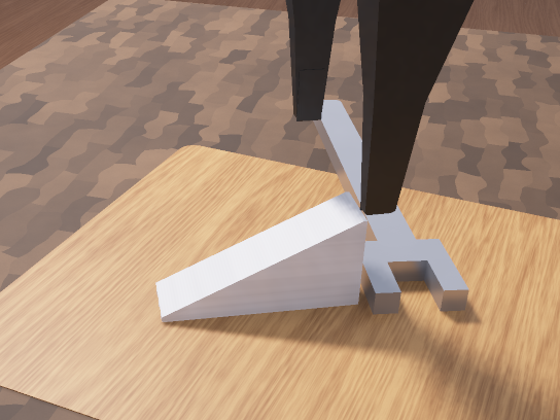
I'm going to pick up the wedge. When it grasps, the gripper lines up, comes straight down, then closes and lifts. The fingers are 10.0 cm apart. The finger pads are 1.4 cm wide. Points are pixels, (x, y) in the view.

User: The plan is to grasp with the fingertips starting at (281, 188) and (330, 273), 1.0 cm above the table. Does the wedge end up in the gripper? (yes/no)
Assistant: no
